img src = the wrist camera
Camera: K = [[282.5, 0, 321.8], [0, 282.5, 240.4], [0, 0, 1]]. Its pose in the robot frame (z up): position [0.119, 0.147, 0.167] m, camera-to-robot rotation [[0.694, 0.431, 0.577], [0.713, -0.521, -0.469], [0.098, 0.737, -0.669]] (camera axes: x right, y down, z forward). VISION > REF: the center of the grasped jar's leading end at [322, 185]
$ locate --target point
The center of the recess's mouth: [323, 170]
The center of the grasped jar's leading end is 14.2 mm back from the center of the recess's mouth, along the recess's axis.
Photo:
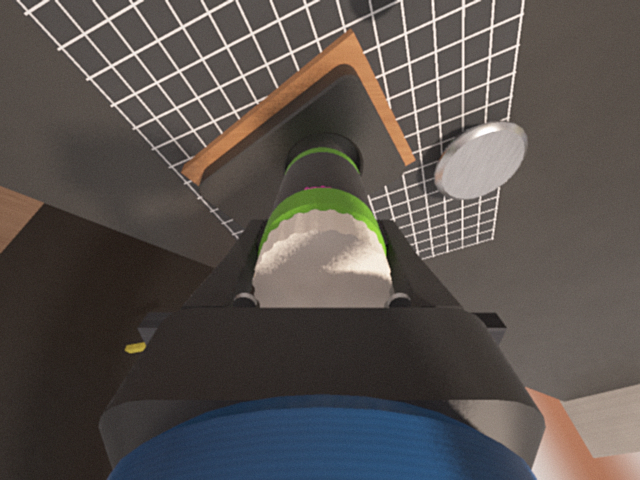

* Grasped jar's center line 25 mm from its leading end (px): [322, 204]
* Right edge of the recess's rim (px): [361, 164]
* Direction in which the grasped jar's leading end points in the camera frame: [0.00, -0.52, 0.86]
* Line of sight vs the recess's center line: 34 degrees
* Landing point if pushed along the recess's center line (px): [319, 171]

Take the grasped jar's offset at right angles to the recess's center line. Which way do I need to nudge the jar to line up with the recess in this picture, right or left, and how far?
Right, 2.2 mm

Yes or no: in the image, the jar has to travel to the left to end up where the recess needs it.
No

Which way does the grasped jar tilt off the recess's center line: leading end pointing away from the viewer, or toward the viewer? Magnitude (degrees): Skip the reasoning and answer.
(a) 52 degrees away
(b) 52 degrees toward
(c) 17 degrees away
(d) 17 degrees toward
c

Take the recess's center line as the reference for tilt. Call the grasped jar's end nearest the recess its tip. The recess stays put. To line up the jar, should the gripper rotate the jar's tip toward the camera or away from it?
Rotate the tip 17° toward the camera.

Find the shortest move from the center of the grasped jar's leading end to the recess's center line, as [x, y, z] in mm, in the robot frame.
[1.5, 1.6, 0.0]

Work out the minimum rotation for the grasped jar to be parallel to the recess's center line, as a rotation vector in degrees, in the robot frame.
[8, 16, 0]

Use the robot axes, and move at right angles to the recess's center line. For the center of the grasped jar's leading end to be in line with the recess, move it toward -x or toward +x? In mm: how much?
1.5 mm +x
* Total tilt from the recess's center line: 18 degrees
